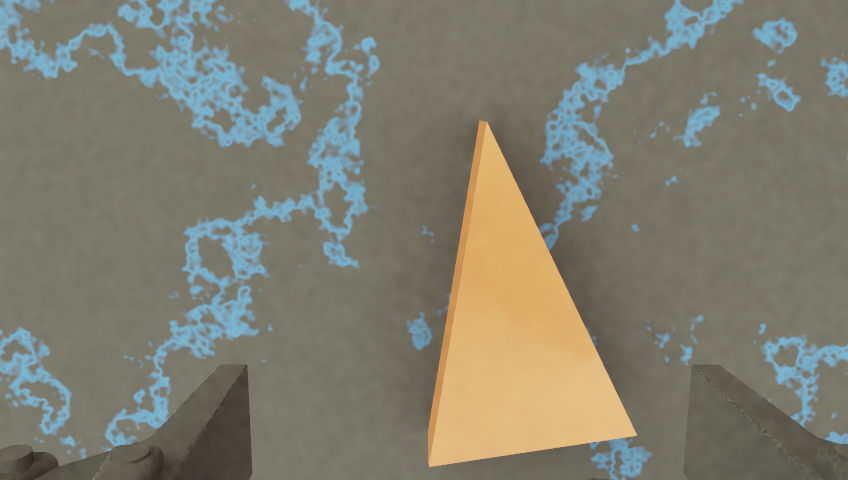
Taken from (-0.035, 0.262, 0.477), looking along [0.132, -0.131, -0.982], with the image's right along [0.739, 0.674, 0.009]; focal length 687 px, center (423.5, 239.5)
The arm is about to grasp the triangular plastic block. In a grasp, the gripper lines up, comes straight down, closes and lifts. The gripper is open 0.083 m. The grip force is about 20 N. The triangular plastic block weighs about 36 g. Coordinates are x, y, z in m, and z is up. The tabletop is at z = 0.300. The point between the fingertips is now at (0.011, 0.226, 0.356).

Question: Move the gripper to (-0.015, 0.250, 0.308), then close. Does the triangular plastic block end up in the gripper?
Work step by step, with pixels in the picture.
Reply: Open fingertips: (275, 199) and (609, 200)
Their height above the table: 0.008 m
Way in: clear.
The fingers overlap it by 0.011 m from their tips.
Width at the pads: 0.017 m
Once gripped, the pads press on it about 20° from head-on.
Weight: about 36 g
Center of mass: (513, 335), 0.034 m horizontally from the middle of where it's gripped
The pads can hold that.
Answer: Yes
